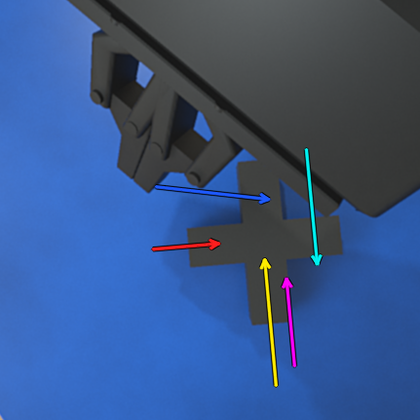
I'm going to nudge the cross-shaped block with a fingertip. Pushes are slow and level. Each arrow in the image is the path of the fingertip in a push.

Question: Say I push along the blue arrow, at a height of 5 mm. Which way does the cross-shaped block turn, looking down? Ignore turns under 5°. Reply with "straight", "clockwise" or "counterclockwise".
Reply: clockwise
